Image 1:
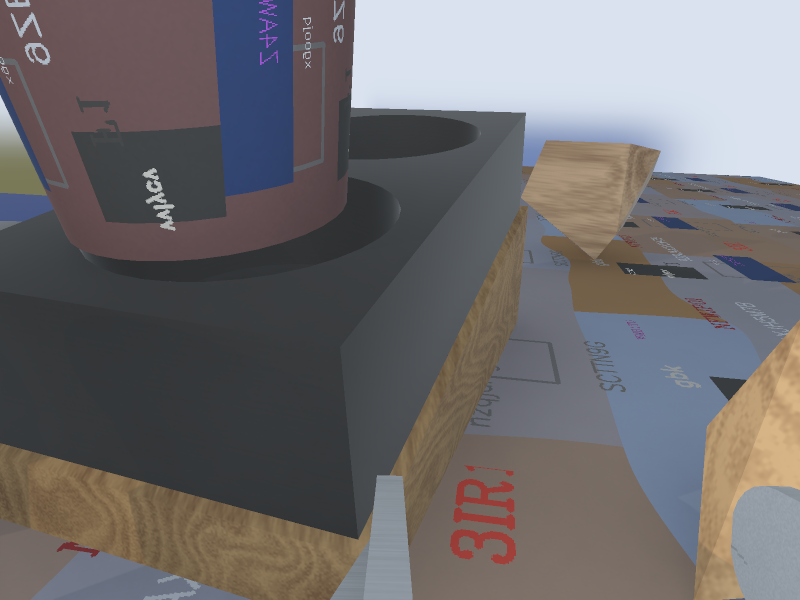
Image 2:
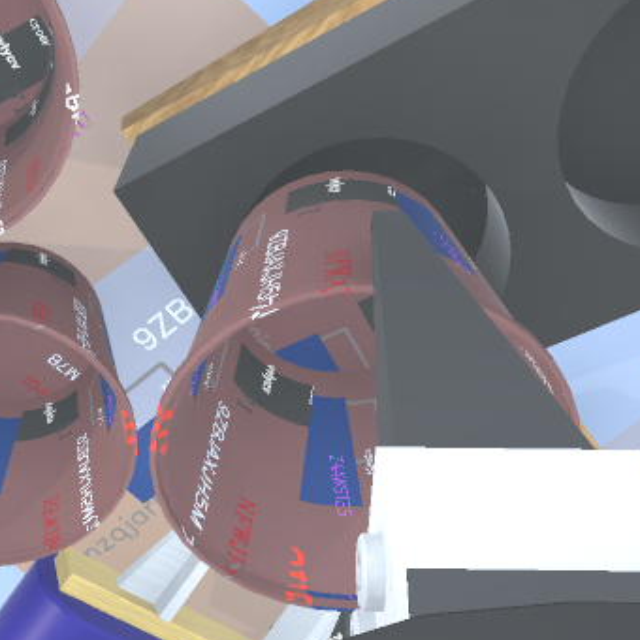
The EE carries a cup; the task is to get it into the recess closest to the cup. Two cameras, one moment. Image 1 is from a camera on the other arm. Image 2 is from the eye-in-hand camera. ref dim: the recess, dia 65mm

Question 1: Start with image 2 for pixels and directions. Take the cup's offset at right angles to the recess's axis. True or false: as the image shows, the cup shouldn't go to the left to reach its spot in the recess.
True
